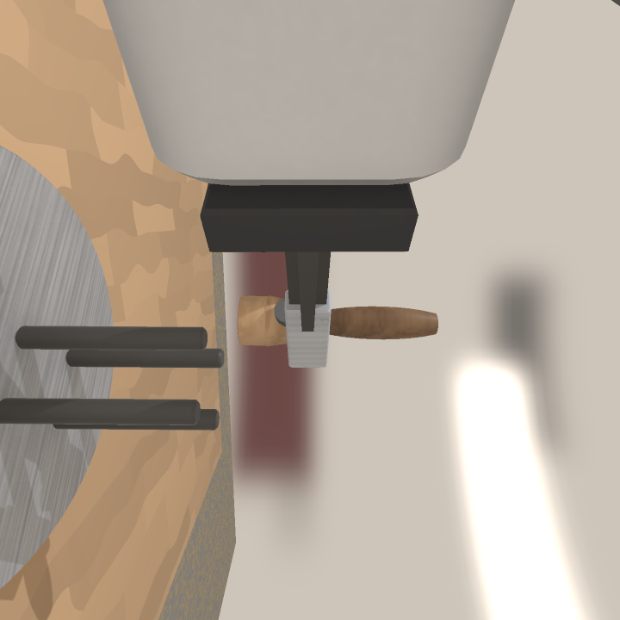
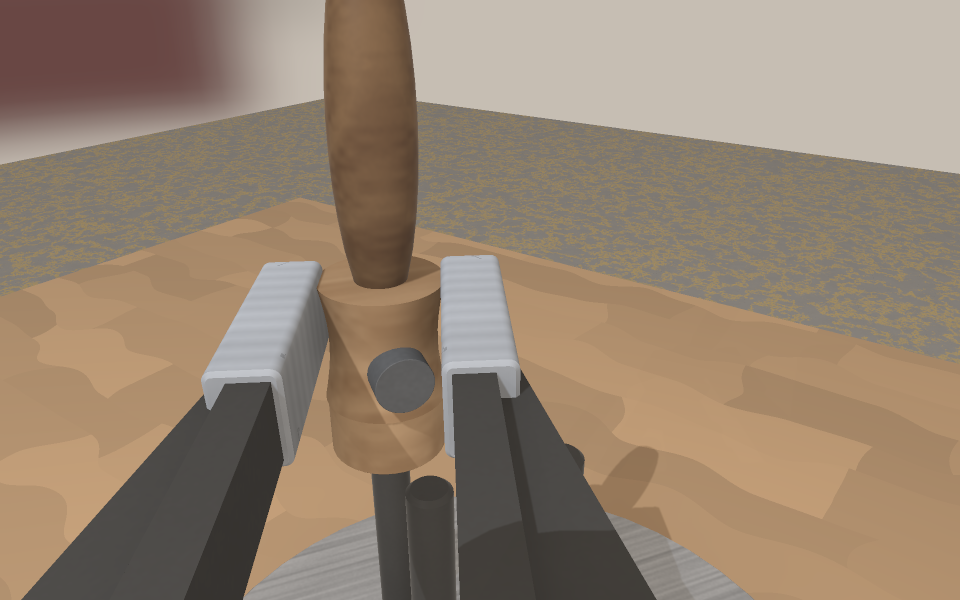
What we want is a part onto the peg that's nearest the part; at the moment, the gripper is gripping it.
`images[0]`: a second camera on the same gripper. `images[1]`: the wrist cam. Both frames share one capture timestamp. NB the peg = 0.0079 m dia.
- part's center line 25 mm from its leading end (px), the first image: (316, 321)
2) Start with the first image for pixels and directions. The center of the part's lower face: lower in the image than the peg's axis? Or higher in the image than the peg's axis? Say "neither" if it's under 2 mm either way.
higher
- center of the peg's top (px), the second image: (429, 488)
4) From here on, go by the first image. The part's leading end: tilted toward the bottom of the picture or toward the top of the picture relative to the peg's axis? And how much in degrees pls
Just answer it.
1° up
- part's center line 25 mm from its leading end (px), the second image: (381, 287)
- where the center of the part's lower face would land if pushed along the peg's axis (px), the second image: (394, 502)
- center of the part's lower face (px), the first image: (241, 320)
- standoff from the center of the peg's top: 12.1 mm
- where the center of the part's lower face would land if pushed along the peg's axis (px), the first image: (206, 320)
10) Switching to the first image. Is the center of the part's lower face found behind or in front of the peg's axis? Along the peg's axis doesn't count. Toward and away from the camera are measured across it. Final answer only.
behind
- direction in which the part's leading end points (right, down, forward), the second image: [-0.01, 0.90, 0.43]
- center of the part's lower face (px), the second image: (389, 439)
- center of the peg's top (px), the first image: (205, 338)
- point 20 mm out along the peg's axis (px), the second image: (424, 382)
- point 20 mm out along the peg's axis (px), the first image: (264, 339)
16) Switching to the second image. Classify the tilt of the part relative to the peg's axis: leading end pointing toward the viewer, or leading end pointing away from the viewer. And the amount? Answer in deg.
0°
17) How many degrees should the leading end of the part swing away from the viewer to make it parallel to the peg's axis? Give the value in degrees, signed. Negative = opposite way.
0
